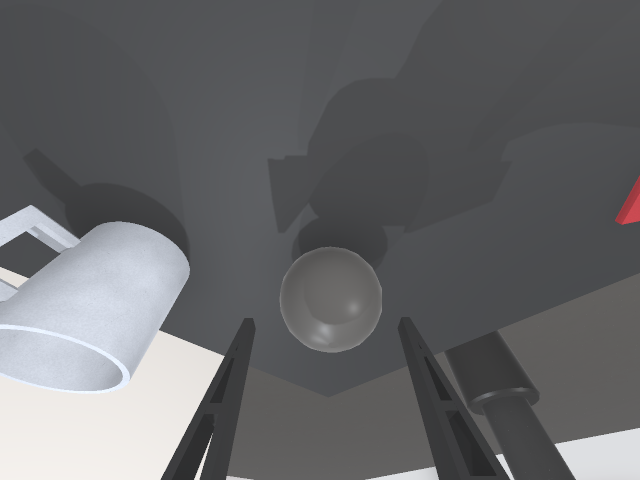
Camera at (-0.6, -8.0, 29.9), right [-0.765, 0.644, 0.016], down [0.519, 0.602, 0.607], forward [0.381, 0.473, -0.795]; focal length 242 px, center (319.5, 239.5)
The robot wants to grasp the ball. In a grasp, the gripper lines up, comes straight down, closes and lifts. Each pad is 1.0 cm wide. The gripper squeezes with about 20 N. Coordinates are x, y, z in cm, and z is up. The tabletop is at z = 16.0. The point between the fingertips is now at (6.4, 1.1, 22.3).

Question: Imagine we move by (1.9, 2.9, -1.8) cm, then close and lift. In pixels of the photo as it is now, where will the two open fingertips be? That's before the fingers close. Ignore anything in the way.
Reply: (274, 330) and (388, 329)

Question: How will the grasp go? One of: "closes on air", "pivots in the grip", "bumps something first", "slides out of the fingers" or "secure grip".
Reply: slides out of the fingers

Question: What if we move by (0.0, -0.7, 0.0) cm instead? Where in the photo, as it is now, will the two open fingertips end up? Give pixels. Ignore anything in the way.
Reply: (244, 317) and (392, 316)

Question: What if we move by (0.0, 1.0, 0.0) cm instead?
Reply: (268, 331) and (408, 330)
